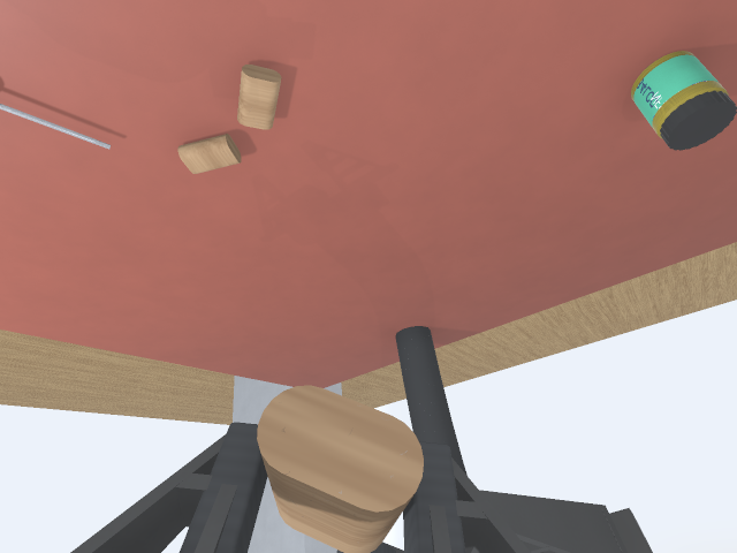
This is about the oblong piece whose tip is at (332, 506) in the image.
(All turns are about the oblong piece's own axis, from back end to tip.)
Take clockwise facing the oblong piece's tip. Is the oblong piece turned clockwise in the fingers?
no
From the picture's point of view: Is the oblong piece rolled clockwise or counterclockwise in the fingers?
clockwise
